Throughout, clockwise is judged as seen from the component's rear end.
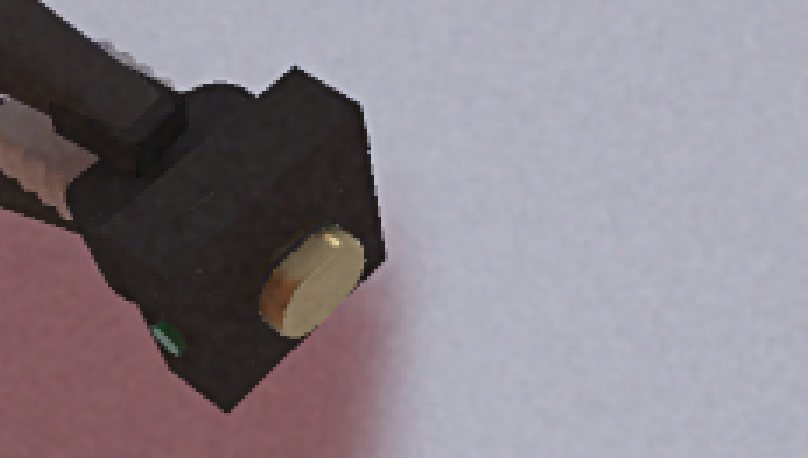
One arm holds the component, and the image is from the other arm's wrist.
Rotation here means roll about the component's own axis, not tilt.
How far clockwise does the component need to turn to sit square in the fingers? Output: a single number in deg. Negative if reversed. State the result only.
-6
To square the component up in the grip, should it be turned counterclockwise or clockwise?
Counterclockwise
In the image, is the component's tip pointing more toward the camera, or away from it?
Toward
